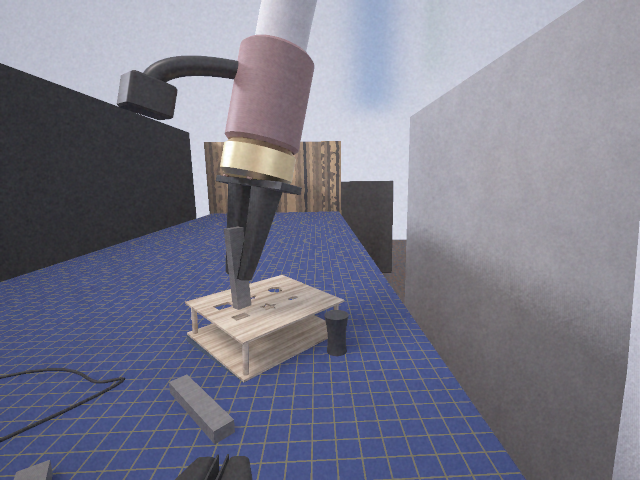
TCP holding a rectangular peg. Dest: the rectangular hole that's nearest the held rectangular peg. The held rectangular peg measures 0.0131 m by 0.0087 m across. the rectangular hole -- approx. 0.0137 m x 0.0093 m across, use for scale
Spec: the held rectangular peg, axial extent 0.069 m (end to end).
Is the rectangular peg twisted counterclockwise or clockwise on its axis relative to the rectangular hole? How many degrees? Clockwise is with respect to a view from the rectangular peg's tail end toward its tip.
Hard to tell from this view: somewhere between 10 deg clockwise and 20 deg counterclockwise. A closer look or another angle would help.
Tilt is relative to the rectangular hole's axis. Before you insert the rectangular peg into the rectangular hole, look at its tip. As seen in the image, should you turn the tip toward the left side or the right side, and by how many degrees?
The left side, 5 degrees
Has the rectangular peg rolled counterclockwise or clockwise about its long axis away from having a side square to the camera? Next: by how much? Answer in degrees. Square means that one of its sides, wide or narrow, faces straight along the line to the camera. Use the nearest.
Can't tell exactly from this view: somewhere between 14 deg counterclockwise and 44 deg counterclockwise. I'd look again from closer, or from another side.
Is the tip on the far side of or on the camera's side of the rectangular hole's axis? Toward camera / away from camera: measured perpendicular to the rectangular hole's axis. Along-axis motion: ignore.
Far side
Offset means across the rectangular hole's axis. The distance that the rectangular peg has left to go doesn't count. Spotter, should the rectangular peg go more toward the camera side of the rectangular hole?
Yes
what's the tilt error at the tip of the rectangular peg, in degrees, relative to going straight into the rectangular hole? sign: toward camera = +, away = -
+4°
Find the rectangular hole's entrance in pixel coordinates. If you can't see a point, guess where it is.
[240, 316]
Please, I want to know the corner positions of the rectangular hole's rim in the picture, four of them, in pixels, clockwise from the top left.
[230, 317], [244, 312], [250, 315], [236, 320]
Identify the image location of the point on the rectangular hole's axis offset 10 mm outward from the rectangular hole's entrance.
[240, 305]
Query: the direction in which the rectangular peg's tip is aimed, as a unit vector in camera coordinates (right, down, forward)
[0.06, 0.98, 0.18]
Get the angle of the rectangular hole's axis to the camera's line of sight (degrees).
64 deg
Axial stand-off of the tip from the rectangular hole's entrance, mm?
8 mm
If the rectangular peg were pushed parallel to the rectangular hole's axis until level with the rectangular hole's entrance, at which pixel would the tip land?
[242, 314]
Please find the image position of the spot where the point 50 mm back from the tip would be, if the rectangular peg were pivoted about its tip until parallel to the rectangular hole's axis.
[241, 250]
